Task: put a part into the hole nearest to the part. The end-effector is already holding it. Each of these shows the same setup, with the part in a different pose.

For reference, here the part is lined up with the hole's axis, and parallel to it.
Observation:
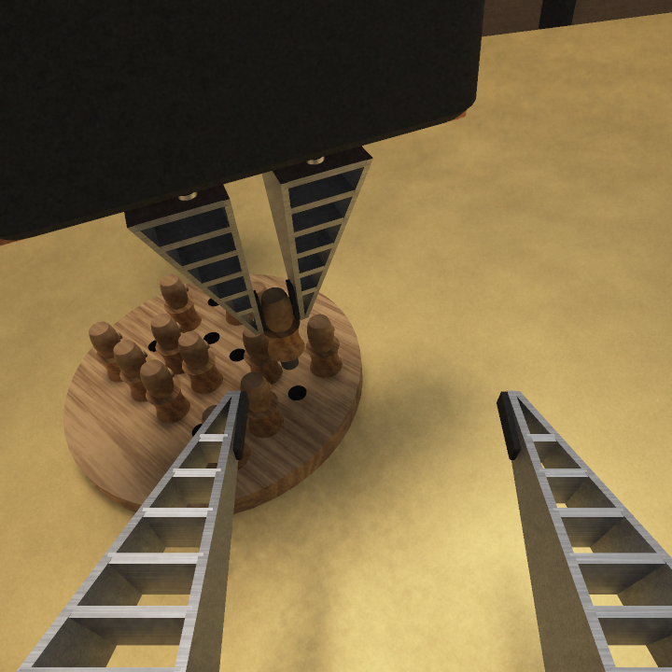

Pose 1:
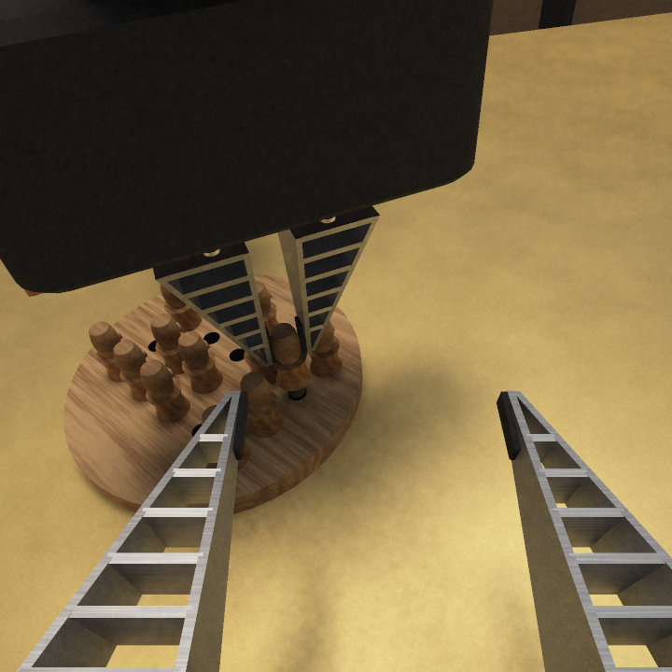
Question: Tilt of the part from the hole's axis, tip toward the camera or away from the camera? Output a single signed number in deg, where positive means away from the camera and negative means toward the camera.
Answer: 0
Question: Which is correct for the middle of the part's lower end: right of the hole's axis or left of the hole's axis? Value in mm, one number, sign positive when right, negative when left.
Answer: 0
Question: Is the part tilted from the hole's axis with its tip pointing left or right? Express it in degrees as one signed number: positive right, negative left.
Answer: 0
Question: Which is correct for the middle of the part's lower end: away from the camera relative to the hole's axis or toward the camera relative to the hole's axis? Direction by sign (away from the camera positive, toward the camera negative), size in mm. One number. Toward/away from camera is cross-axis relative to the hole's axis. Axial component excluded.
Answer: 0

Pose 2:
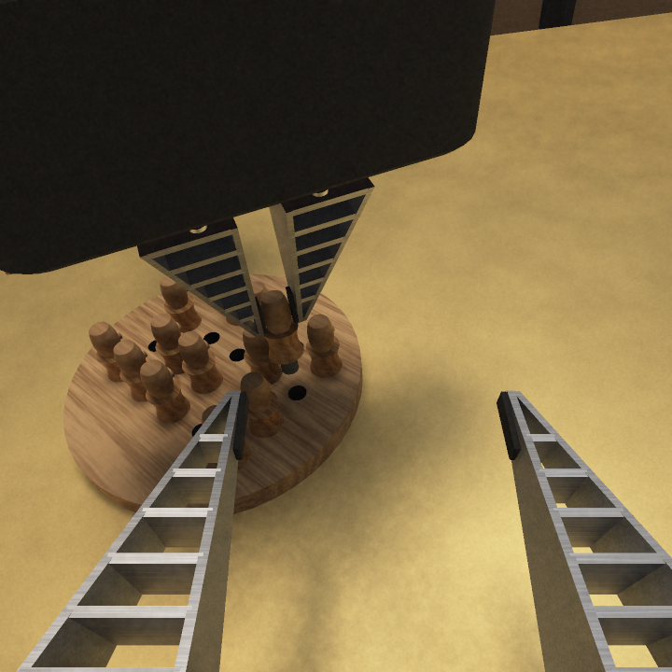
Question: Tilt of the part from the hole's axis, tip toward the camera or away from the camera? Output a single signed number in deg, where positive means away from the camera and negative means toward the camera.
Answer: -7
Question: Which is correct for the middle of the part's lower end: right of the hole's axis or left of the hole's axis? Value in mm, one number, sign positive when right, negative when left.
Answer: 0
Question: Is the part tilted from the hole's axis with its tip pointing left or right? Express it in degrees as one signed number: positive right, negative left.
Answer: 0
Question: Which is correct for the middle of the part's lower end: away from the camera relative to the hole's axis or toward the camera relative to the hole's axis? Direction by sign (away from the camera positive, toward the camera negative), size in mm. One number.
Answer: +3

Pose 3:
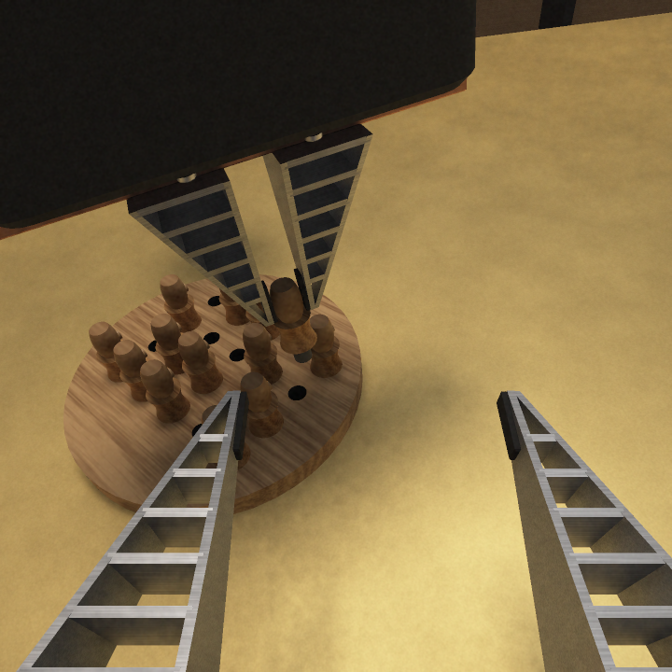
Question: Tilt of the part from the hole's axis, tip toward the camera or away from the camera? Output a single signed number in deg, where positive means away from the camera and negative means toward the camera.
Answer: -3
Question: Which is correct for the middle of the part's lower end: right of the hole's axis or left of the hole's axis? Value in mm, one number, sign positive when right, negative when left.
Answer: +6
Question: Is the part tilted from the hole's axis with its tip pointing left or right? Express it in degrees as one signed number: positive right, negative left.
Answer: +3

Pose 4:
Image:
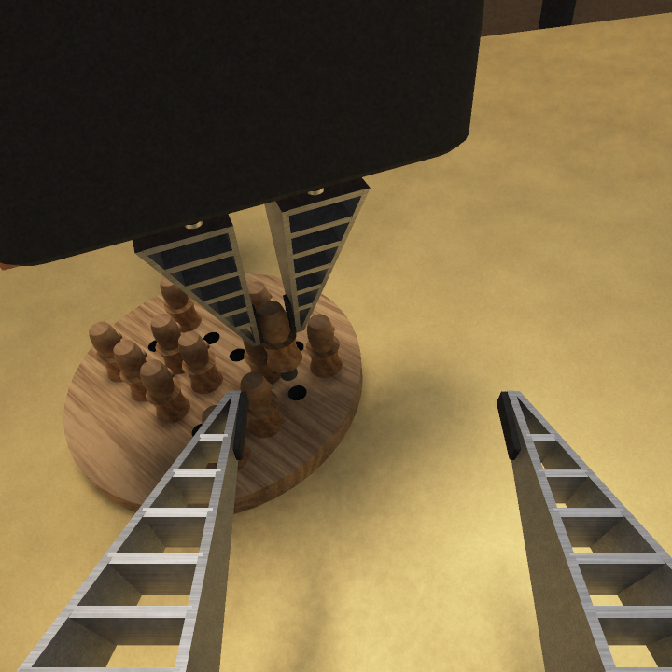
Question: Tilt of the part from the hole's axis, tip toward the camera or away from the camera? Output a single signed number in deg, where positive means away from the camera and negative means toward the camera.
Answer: -3
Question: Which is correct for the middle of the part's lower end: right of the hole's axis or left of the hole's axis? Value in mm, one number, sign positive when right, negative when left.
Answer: -1
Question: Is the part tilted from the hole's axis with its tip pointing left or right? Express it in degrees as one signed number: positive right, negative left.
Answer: +2
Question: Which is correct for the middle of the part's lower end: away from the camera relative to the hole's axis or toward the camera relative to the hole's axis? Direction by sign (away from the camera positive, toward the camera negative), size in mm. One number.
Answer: +2

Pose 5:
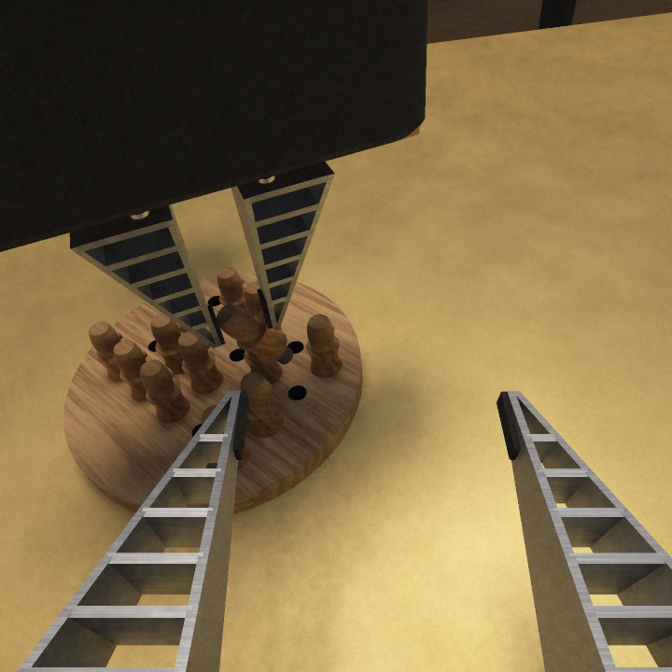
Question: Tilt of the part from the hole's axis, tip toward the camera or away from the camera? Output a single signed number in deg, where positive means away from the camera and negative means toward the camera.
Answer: +5
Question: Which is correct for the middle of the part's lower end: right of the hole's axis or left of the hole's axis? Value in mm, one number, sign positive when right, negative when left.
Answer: -1
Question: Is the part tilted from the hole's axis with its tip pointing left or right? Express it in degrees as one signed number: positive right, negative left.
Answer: +29
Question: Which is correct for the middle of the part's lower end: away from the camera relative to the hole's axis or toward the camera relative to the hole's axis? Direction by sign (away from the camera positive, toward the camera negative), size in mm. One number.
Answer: +5

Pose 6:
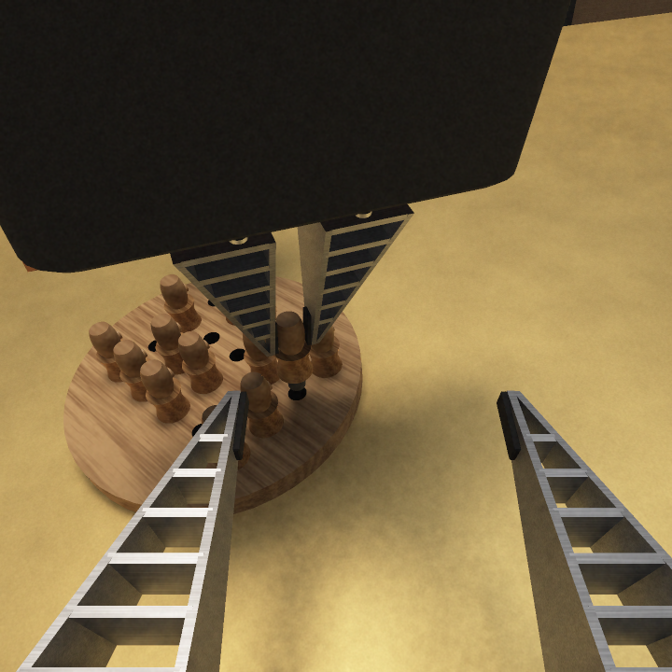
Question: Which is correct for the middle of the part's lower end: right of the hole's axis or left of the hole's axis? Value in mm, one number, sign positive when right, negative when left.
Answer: +1
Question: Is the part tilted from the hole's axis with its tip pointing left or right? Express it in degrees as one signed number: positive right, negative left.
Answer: -3
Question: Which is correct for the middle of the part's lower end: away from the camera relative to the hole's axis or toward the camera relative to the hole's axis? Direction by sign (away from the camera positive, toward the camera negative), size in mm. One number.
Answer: -4

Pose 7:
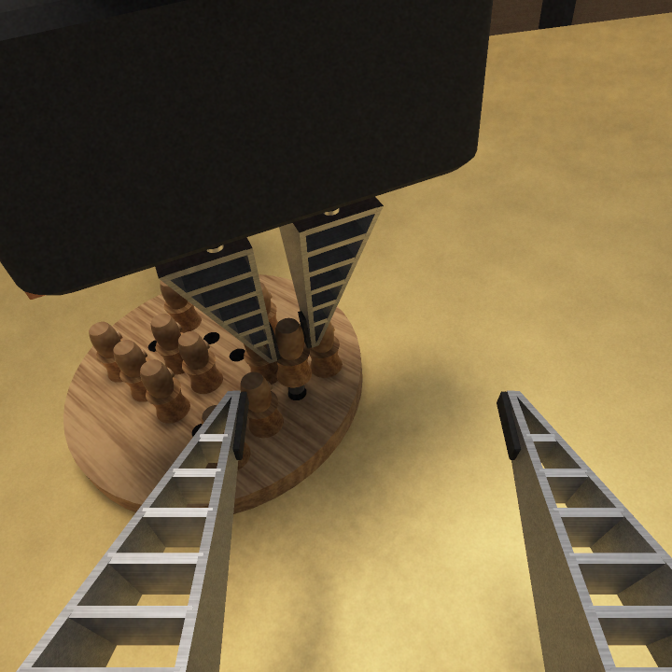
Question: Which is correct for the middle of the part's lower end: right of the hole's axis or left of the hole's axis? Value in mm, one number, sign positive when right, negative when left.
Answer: 0
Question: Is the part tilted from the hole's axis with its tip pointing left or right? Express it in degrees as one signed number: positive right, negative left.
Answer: -4
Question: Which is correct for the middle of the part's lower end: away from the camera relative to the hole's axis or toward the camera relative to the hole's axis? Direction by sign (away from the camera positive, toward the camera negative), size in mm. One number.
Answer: 0
